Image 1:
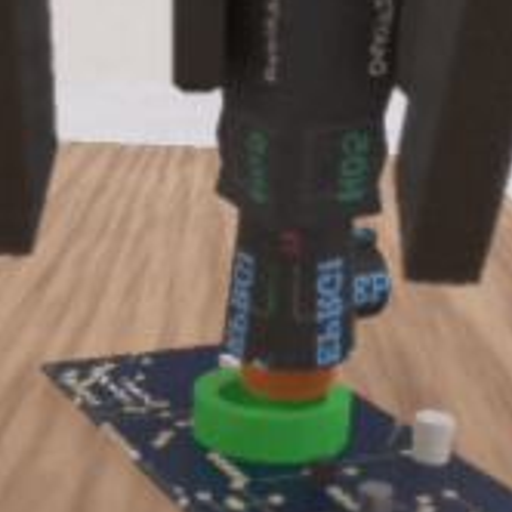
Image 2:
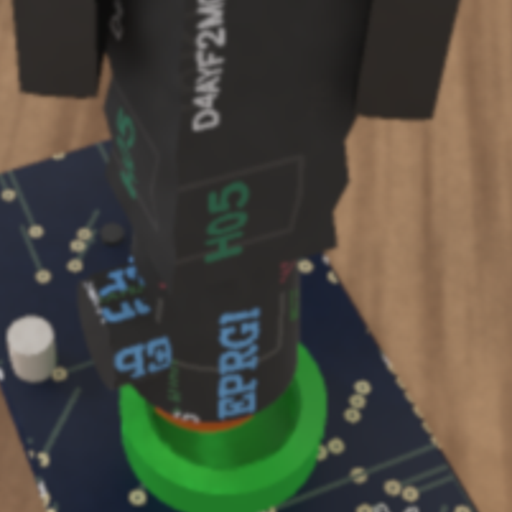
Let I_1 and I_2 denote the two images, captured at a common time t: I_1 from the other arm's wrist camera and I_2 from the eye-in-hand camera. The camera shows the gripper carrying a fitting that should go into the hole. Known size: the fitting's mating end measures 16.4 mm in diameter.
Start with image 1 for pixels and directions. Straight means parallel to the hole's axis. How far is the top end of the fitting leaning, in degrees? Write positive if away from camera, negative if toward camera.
-7.9°
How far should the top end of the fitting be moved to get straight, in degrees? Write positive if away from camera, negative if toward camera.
+7.9°
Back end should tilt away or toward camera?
away
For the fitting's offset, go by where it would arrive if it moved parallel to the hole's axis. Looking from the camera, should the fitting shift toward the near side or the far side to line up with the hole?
Far side
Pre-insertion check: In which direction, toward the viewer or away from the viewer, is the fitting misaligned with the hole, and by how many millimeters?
Toward the viewer, 1 mm
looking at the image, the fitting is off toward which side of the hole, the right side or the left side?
the right side
